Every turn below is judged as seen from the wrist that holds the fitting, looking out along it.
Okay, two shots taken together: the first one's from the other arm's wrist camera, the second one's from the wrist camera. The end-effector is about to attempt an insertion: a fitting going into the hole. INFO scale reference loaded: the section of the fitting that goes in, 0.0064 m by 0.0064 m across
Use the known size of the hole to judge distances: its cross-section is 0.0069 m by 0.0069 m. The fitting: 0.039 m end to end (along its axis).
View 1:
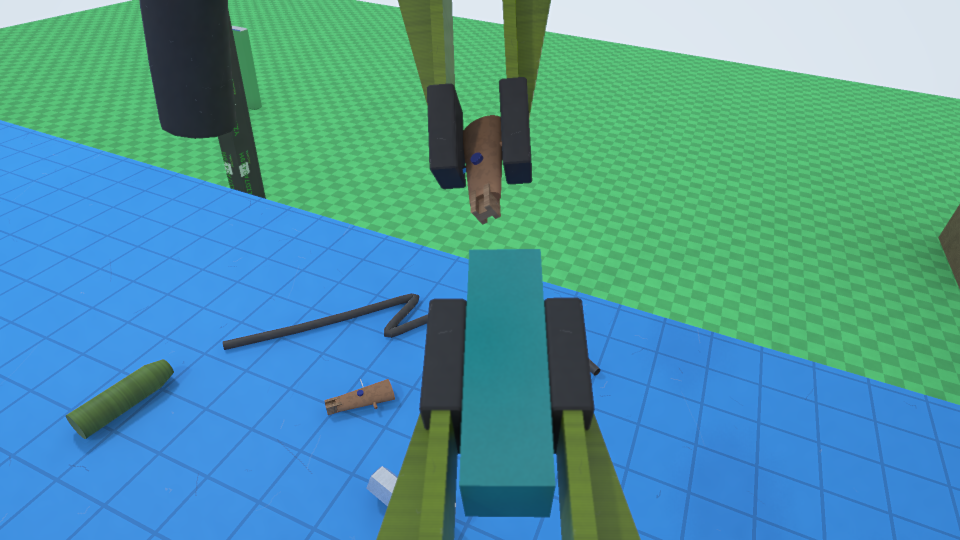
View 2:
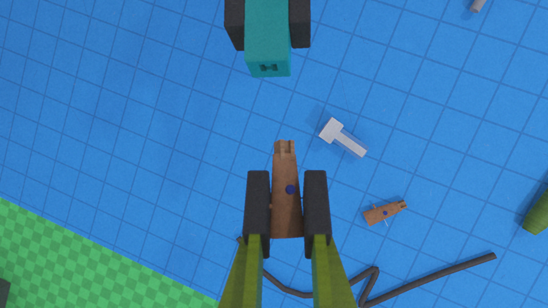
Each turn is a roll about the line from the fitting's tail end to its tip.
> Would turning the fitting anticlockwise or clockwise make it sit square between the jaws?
anticlockwise
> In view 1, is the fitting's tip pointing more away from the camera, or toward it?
toward
